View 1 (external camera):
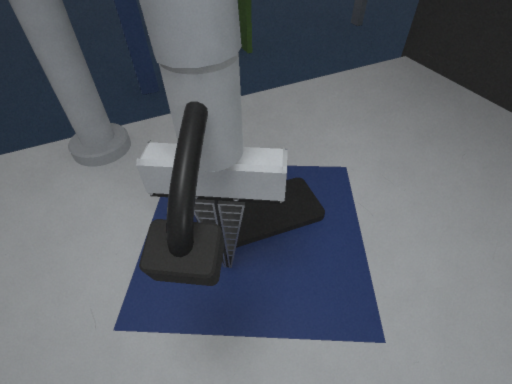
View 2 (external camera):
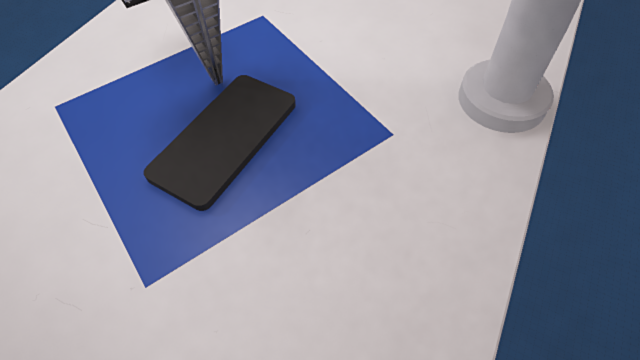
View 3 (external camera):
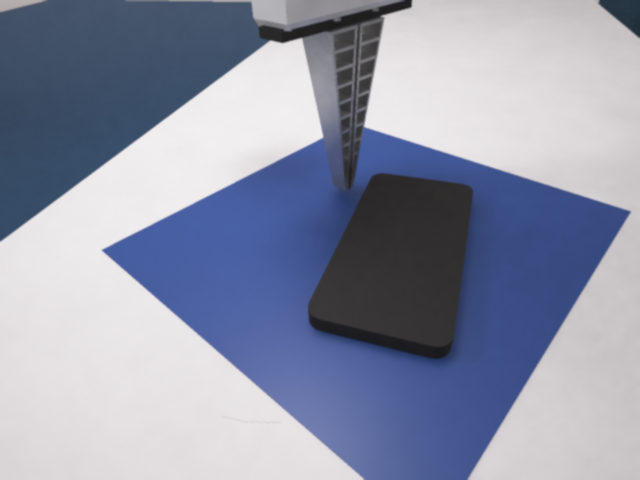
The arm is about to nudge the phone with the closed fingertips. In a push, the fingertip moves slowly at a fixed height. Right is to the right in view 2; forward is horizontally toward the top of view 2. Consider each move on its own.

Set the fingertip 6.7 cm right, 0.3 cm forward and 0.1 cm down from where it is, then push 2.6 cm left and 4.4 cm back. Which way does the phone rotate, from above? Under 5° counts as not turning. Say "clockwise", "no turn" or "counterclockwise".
no turn

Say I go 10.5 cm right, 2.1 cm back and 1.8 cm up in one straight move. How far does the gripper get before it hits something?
About 1.3 cm

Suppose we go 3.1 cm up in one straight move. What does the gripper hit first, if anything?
Nothing
